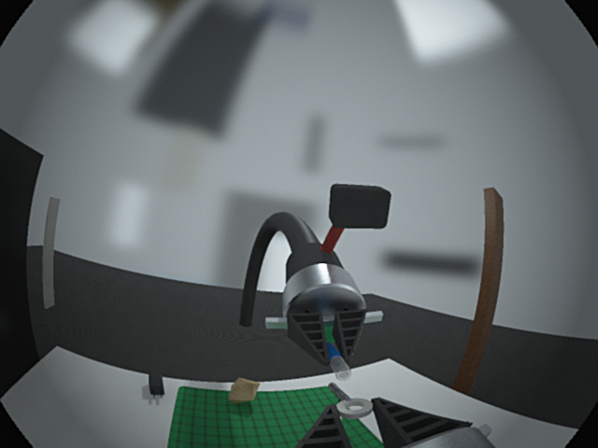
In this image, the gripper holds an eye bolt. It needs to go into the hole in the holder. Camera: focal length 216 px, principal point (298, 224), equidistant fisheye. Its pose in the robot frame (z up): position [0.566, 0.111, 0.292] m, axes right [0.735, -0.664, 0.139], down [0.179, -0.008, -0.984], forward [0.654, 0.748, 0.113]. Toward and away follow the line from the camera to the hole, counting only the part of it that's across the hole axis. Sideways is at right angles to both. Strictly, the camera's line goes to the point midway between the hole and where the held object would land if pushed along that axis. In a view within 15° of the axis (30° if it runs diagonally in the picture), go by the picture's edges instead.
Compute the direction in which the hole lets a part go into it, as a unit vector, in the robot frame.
[0.62, 0.78, -0.09]
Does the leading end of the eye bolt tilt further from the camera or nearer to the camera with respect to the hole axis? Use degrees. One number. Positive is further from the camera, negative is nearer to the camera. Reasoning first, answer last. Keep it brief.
Leading end at (331, 385)
30 mm back along its center line: (350, 404)
If it were straight, that would be at (343, 412)
The difference has a component of 3.5 px nearer to the camera
At about 1.31 px/mm, that's 3.5 / 1.31 = 2.7 mm
Its tail end leans asin(2.7 / 30) = 5° that way, so its leading end points further from the camera
Answer: 5
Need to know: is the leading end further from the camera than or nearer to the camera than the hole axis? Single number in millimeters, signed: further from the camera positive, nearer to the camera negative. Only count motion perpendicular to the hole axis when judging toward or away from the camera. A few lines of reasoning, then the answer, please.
Leading end at (331, 385), hole at (344, 374)
Gap along the axis ≈ 0.6 mm
Pushed straight in, it lands at (331, 385)
Its miss has a component of 3.9 px further from the camera
Scale that way ≈ 1.22 px/mm
Offset = 3.9 / 1.22 = 3.2 mm
Answer: 3.2
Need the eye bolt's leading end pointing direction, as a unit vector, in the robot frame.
[0.52, 0.82, -0.25]
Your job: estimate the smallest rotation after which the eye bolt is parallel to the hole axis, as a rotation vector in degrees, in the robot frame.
[7, -6, -6]
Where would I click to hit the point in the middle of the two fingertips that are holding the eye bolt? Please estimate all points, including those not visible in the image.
(353, 404)
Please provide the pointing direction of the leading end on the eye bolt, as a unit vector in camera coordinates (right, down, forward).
[-0.19, 0.33, 0.92]
